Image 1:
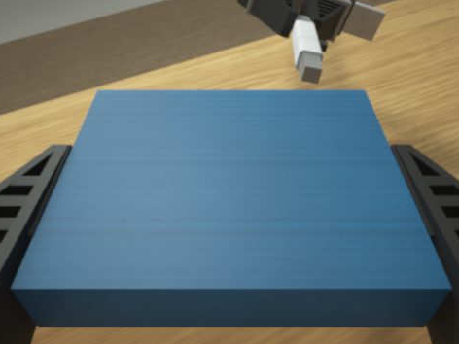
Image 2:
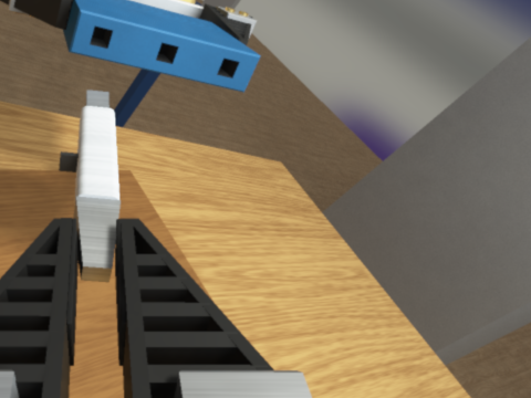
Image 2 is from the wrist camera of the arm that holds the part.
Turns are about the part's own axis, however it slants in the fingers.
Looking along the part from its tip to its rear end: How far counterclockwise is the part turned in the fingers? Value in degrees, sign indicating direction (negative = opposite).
7
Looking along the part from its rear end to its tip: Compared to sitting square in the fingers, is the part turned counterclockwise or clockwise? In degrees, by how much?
Clockwise, 7 deg
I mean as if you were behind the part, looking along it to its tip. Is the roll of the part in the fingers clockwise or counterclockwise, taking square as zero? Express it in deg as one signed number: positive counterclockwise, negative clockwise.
-7
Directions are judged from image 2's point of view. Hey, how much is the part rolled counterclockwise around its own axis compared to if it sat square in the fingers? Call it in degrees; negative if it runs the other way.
-7
